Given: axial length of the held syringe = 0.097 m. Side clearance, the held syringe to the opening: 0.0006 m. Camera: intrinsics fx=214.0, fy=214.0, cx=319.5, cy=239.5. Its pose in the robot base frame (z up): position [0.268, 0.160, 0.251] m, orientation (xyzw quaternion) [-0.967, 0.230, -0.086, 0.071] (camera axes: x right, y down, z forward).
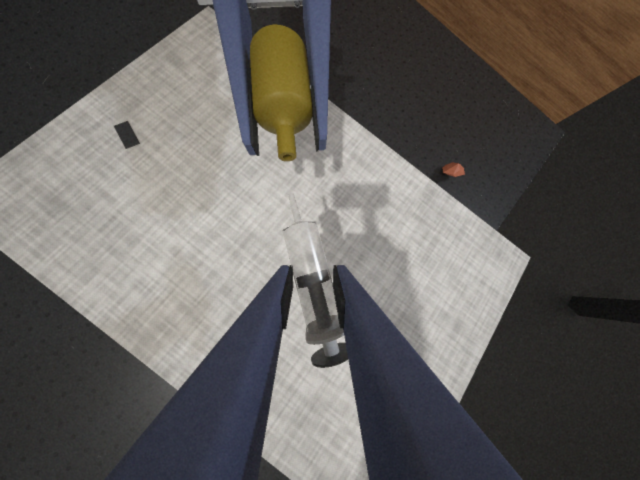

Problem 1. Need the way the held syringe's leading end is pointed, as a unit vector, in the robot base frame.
[0.21, 0.98, 0.04]
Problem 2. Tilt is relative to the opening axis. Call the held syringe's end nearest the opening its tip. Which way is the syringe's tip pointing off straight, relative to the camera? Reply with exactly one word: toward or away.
toward
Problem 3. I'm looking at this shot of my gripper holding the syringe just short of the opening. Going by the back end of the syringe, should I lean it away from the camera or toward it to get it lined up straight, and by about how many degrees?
Toward the camera, 2°
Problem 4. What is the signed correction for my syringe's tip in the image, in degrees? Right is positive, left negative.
9°
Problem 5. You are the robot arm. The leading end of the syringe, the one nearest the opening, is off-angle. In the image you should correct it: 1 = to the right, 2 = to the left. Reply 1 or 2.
1
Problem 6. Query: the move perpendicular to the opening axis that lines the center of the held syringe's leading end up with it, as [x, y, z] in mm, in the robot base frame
[-0.2, 0.1, -1.2]
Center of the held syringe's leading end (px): (291, 194)
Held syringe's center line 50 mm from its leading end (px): (311, 274)
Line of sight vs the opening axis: 59°
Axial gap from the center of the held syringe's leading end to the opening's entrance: 25.6 mm
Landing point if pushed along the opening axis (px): (287, 156)
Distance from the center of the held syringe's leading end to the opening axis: 1.2 mm
